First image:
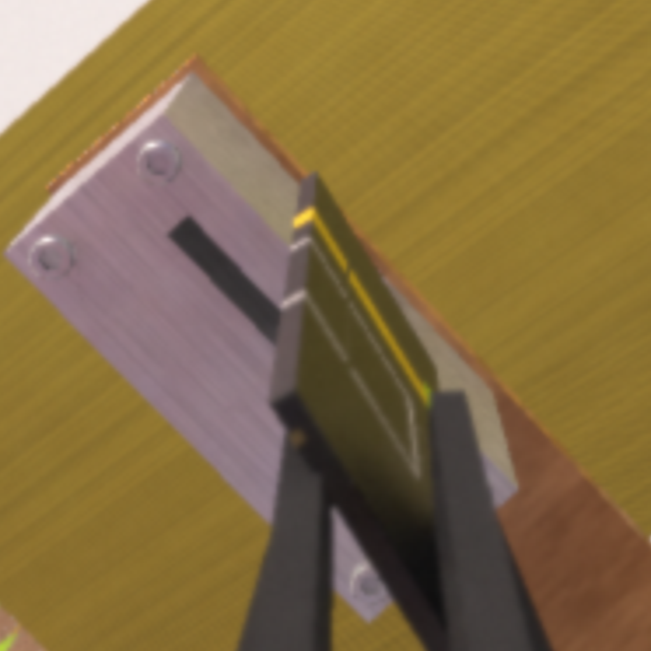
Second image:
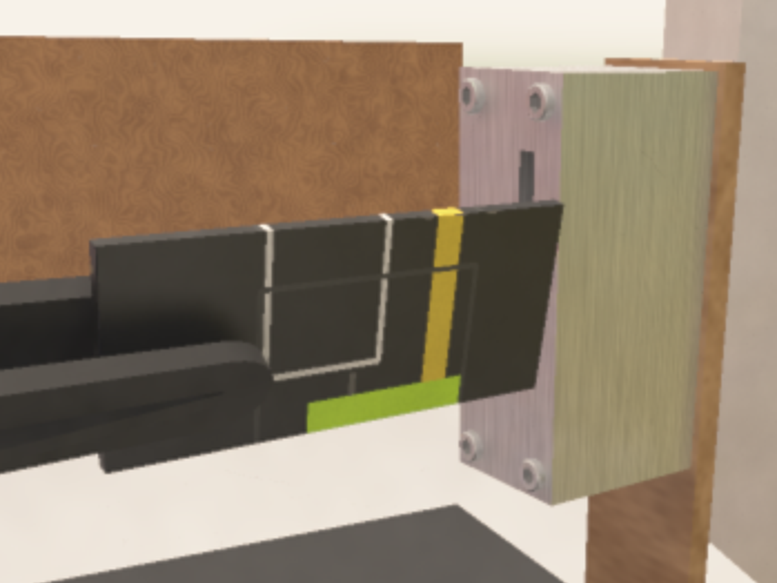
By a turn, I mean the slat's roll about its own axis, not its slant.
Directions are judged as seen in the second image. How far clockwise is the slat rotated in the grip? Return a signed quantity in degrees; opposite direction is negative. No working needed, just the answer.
-27

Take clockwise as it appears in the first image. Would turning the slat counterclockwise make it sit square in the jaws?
No

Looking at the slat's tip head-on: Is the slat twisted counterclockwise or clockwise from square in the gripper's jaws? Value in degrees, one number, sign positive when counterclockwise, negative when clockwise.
-27
